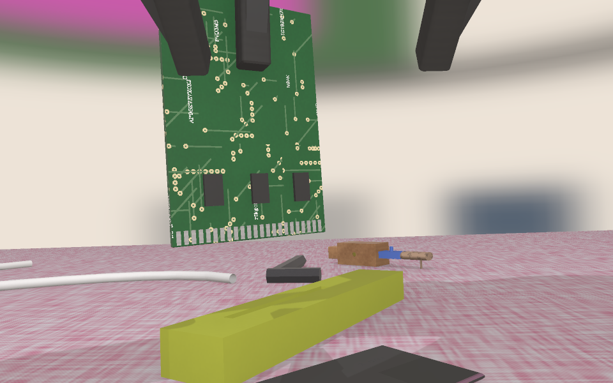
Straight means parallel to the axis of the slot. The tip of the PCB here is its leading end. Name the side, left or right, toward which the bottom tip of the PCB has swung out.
right
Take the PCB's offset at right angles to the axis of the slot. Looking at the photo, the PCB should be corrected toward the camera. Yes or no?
No
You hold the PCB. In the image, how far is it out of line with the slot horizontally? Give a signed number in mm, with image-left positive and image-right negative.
+7.6 mm
